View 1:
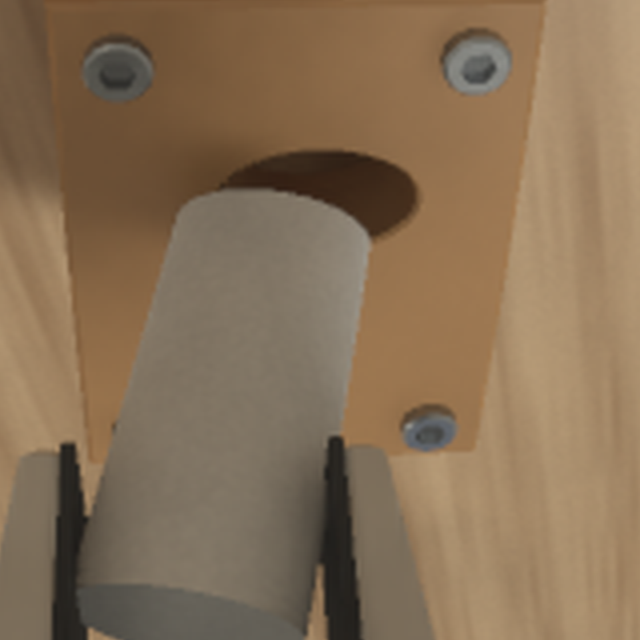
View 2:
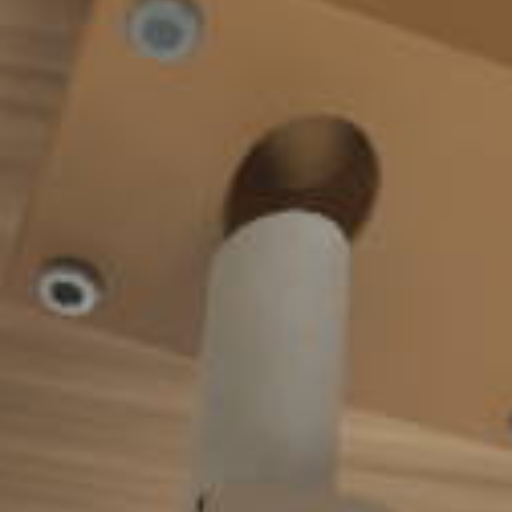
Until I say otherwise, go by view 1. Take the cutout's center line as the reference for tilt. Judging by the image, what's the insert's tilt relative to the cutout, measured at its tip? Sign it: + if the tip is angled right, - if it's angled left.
13°

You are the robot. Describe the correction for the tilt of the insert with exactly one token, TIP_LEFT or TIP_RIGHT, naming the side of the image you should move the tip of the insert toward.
TIP_LEFT

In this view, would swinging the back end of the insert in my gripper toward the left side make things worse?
Yes

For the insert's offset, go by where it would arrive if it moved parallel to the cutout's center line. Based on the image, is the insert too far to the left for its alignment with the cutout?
Yes

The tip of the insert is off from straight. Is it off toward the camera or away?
toward

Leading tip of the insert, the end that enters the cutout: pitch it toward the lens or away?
Away
